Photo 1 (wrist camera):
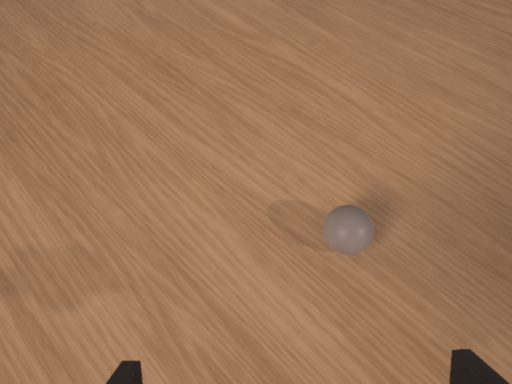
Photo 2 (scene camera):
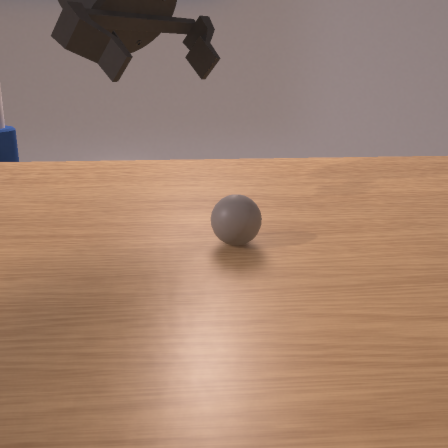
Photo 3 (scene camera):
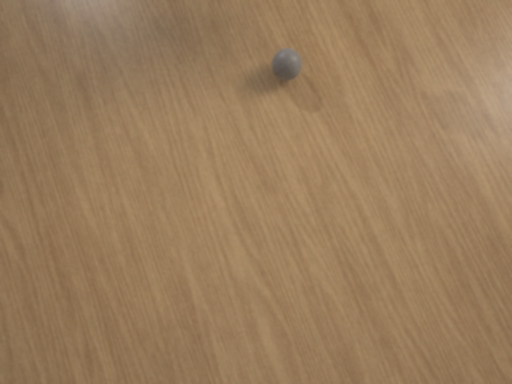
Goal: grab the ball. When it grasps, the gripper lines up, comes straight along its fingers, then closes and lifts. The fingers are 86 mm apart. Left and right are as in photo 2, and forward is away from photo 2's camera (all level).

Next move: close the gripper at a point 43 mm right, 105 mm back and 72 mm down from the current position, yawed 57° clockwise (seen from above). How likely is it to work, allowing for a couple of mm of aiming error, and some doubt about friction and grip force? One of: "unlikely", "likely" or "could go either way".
could go either way
